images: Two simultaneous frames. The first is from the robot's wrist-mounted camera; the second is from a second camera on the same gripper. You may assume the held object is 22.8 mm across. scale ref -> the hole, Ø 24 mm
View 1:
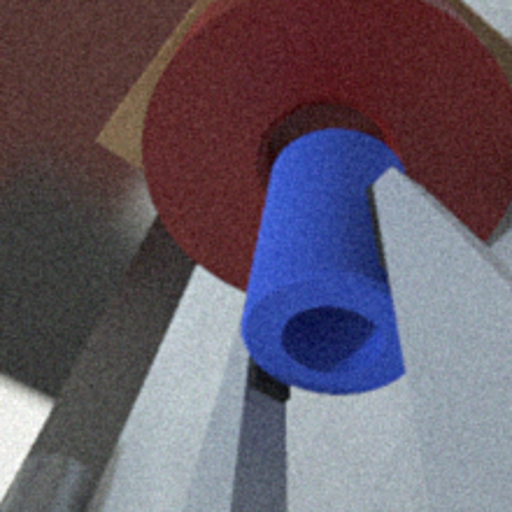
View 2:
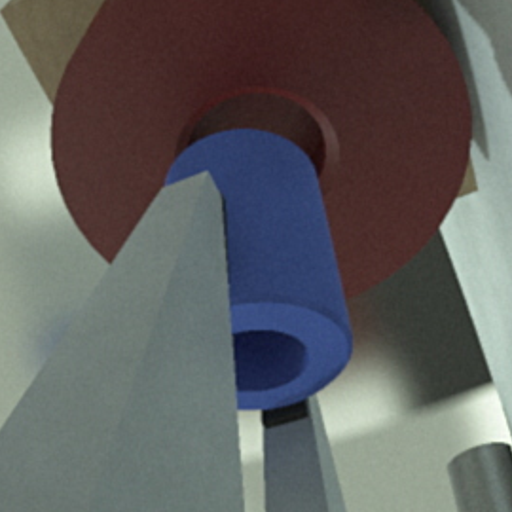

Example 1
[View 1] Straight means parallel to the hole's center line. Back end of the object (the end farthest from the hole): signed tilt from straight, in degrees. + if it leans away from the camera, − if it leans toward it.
4°

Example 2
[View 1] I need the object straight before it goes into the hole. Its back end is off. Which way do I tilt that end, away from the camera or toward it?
Toward the camera.

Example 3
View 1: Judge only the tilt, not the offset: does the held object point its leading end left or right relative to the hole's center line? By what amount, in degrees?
4° right

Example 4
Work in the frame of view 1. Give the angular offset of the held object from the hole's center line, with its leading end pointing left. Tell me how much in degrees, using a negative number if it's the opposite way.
-4

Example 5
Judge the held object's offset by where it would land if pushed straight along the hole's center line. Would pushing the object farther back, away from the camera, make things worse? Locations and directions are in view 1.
No
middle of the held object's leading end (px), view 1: [338, 186]
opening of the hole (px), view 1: [327, 164]
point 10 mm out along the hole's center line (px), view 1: [329, 193]
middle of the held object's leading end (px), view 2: [241, 192]
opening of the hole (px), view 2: [257, 162]
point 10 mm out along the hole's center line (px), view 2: [259, 195]
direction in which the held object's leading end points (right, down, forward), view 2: [-0.01, -0.54, 0.84]
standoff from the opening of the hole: 13.7 mm
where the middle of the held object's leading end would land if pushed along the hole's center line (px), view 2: [239, 146]
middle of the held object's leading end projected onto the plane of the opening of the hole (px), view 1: [334, 146]

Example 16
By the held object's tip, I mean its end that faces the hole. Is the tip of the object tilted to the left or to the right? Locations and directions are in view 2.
The tip is tilted to the left.

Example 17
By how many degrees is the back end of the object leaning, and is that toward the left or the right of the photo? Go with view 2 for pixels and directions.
2°, toward the right.
